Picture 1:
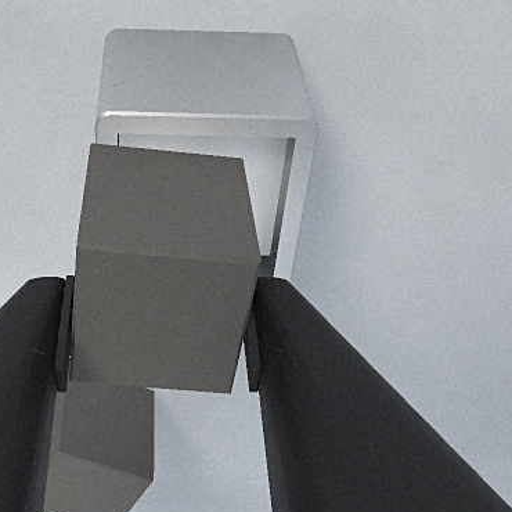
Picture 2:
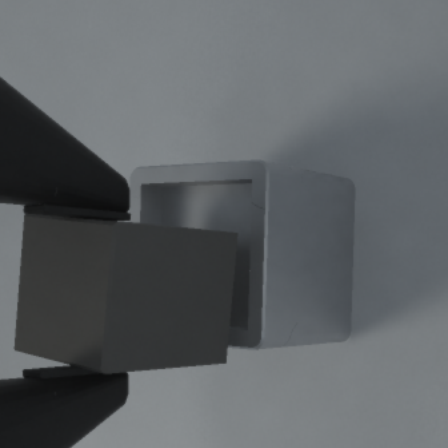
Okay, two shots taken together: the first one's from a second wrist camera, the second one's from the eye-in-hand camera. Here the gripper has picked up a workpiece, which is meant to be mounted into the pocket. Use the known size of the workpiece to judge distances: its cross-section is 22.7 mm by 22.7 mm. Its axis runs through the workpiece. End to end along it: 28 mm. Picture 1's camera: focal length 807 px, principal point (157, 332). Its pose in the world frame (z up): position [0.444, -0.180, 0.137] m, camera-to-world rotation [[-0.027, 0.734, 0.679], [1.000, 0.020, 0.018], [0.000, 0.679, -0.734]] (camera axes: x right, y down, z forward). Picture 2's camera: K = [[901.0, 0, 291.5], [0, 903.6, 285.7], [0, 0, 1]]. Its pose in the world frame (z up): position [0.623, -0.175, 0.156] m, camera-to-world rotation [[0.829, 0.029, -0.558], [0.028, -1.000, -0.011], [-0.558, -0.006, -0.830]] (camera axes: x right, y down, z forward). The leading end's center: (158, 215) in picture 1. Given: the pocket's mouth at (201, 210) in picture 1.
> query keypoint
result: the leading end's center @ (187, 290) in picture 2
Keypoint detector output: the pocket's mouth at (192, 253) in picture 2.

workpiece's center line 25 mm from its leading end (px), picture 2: (76, 290)
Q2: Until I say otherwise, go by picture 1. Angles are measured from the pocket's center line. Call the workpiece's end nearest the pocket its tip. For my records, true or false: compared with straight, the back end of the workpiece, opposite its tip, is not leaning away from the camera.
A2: True
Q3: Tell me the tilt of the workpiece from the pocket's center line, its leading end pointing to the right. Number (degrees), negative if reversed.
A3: 0
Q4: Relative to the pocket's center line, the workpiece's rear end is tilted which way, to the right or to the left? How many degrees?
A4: 0 degrees
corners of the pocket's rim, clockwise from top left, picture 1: (117, 133), (295, 138), (273, 277), (118, 273)
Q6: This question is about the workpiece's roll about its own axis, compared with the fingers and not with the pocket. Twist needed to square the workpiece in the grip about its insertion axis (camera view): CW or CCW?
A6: CCW
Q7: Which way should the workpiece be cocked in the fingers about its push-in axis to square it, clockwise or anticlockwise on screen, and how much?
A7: anticlockwise, 6°
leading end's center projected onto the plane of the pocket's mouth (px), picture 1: (158, 210)
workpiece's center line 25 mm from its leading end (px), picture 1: (159, 312)
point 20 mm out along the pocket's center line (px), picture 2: (112, 249)
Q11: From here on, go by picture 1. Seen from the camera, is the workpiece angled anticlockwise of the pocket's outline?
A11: No
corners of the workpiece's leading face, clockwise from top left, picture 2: (151, 226), (237, 235), (226, 359), (141, 341)
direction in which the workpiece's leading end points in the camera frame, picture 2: [0.61, 0.01, 0.79]
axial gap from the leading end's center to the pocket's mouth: 1.3 mm
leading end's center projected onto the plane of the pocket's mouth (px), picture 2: (192, 290)
